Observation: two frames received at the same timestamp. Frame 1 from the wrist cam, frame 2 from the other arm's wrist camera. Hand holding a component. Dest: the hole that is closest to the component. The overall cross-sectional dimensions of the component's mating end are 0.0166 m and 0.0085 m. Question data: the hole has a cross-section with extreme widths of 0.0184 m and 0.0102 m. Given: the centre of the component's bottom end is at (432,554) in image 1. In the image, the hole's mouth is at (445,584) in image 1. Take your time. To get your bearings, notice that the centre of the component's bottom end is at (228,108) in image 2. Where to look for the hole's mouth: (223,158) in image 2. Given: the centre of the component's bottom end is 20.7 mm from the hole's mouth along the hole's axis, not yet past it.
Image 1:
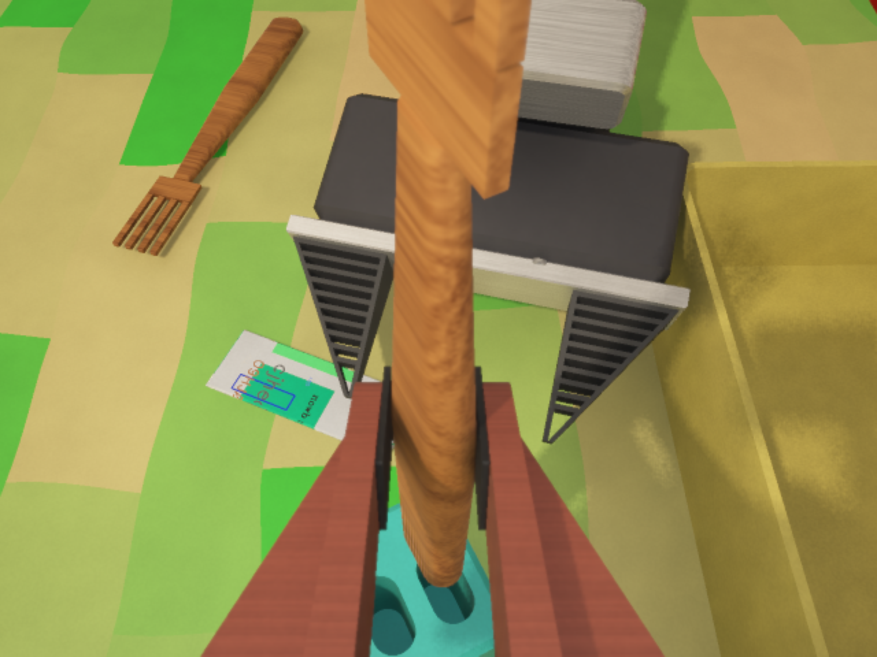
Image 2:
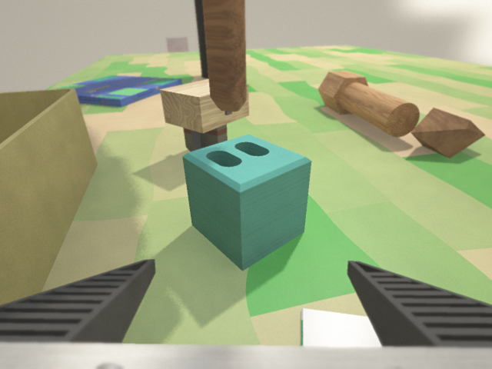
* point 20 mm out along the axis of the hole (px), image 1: (446,560)
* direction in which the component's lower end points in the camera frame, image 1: [0.00, 0.55, 0.83]
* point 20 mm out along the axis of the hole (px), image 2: (220,110)
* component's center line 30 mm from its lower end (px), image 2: (224,17)
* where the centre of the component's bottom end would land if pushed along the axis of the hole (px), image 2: (231,158)
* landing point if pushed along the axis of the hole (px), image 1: (432,579)
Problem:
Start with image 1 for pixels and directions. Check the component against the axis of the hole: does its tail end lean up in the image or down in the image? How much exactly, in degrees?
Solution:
0°
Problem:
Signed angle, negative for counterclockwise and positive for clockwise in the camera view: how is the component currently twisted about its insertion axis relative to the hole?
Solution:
-2°
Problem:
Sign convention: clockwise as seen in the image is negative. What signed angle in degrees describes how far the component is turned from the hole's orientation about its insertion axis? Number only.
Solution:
2
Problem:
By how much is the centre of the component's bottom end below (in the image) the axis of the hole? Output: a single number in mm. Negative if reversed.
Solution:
-1.2
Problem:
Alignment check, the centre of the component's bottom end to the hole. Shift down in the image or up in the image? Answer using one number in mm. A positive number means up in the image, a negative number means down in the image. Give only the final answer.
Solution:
-1.2
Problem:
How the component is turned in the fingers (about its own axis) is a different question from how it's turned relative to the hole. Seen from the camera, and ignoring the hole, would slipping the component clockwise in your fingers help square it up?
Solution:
Yes
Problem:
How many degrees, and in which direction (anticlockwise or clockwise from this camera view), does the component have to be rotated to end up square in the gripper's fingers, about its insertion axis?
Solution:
28°, clockwise
